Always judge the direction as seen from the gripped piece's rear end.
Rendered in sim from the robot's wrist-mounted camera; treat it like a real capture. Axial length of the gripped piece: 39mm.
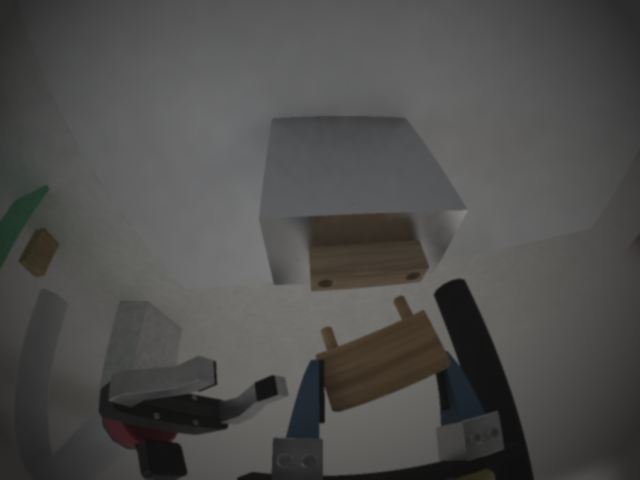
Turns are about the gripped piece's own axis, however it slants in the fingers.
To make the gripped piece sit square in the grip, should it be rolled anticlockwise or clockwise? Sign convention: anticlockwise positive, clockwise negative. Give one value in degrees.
-18
